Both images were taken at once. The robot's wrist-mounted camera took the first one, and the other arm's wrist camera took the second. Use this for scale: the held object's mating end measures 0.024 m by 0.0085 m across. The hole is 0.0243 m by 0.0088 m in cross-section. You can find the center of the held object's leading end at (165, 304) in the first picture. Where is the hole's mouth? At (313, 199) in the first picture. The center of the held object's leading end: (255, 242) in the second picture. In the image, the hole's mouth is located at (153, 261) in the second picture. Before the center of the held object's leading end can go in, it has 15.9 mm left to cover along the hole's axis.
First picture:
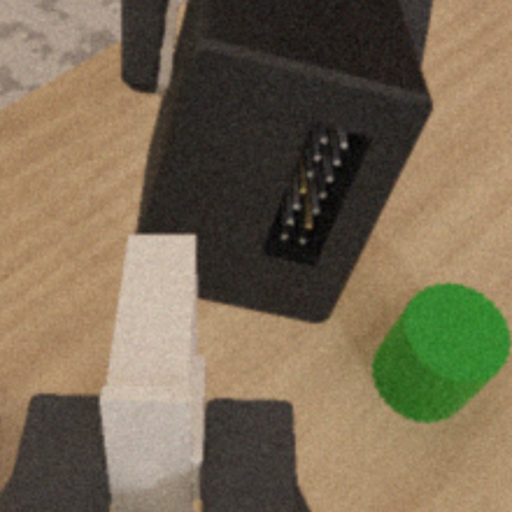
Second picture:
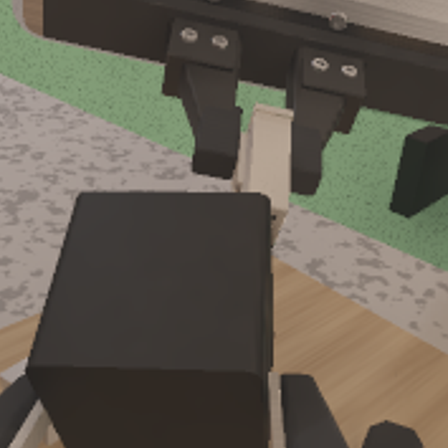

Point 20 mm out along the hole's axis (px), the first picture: (323, 292)
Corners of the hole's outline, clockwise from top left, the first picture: (312, 122), (373, 137), (314, 266), (259, 254)
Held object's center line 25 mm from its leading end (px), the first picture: (153, 447)
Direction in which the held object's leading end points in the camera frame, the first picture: [0.02, -0.60, 0.80]
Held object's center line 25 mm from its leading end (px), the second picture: (260, 160)
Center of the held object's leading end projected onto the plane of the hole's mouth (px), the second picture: (250, 300)
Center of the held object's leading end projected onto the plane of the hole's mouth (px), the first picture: (172, 231)
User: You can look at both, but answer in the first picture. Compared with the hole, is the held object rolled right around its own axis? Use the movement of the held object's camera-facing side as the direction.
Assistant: No
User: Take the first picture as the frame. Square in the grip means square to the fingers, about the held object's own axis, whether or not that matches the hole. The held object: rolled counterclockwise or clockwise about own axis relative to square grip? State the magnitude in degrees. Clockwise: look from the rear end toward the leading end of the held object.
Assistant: Counterclockwise, 1°
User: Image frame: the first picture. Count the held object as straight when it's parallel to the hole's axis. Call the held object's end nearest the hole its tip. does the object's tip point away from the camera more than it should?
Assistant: yes
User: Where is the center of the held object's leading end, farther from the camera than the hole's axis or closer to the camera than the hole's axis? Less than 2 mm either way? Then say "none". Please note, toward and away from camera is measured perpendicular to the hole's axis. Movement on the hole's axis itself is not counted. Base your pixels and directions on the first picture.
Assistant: Farther
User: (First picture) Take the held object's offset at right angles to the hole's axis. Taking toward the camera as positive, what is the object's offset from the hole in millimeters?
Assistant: -6.1 mm
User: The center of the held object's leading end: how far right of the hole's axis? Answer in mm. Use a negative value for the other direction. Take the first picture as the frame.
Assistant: -20.8
